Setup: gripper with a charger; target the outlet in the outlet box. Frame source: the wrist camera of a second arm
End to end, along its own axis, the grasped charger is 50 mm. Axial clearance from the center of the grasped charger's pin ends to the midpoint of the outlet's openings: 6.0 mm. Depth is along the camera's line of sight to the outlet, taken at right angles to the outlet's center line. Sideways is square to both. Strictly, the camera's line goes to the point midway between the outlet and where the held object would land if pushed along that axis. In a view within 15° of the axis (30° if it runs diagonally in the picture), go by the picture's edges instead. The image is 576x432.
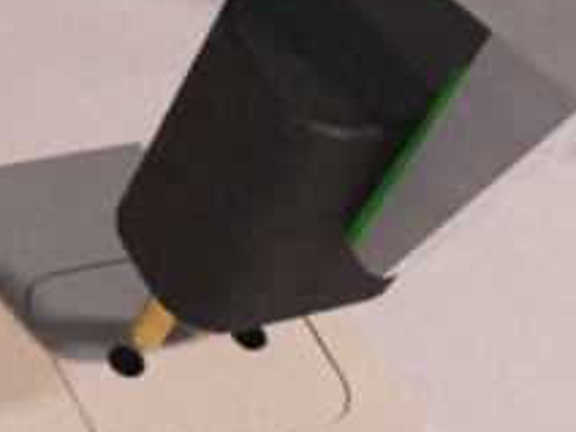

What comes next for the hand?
It's lined up and straight, so slide it straight in.
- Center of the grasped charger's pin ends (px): (206, 322)
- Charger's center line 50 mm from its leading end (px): (382, 39)
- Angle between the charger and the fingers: 1°
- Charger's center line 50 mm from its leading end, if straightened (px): (383, 37)
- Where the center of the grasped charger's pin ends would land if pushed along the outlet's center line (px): (189, 350)
